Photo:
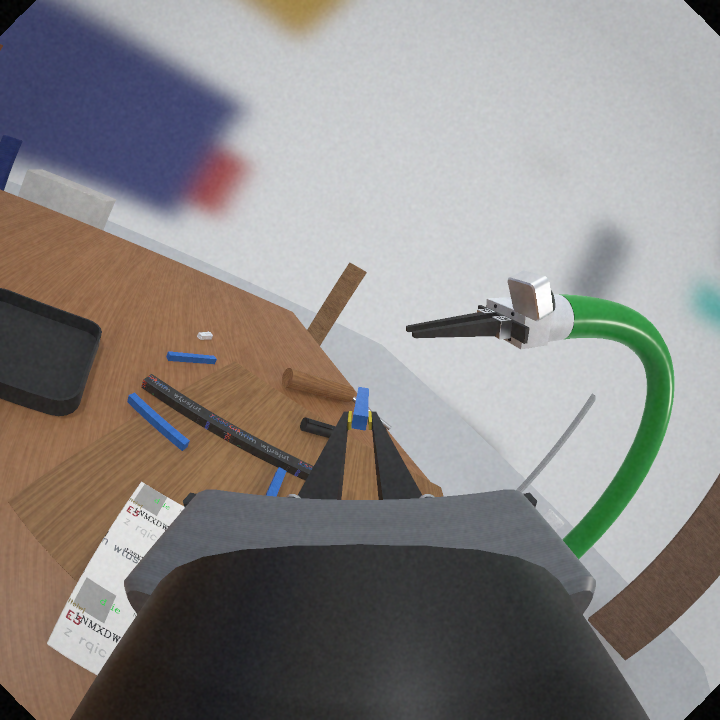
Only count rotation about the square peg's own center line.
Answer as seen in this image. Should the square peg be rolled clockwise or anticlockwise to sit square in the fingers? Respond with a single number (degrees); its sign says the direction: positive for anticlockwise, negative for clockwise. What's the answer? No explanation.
9.7
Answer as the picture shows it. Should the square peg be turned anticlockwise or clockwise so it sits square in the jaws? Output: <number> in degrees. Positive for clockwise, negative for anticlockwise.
-9.7
